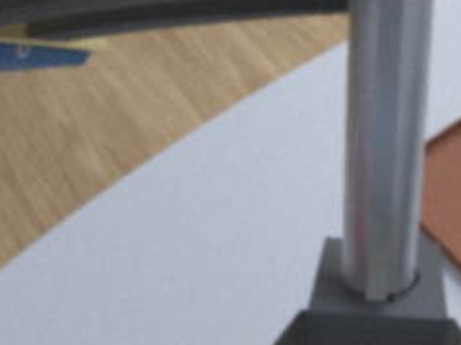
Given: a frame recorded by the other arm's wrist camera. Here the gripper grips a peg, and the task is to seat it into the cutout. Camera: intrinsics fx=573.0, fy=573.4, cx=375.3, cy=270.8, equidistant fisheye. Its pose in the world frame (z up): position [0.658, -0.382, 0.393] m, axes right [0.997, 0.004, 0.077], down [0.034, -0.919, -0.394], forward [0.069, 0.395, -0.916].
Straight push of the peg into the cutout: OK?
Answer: Not yet. Swing the peg's rear end 3 deg to the near side, pivoting on its leading end. Move the peg 4.8 mm to the far side. Then guide it straight in.
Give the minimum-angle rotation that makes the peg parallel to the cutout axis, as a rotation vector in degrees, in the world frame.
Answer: [3, 0, 0]
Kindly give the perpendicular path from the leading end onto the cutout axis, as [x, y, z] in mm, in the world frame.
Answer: [0.9, 3.8, -2.9]
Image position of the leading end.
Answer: (377,278)
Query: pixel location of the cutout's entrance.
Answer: (380,273)
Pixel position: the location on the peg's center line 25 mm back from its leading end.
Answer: (382,184)
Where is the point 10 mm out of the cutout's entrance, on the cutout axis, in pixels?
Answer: (382,239)
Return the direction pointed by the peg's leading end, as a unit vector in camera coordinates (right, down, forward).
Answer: [-0.04, 0.89, 0.46]
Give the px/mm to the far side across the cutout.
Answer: 1.9
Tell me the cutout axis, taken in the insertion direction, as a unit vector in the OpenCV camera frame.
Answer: [-0.05, 0.87, 0.50]
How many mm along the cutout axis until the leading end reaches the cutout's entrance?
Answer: 1.4 mm
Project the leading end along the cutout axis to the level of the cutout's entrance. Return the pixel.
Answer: (377,282)
